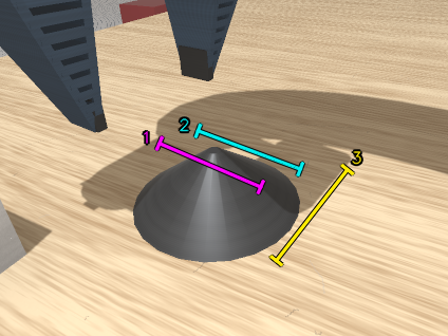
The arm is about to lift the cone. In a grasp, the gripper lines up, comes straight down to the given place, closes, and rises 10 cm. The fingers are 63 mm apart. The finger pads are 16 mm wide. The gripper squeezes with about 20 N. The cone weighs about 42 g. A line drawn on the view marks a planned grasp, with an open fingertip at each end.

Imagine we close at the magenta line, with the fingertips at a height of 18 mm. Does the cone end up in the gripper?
No.
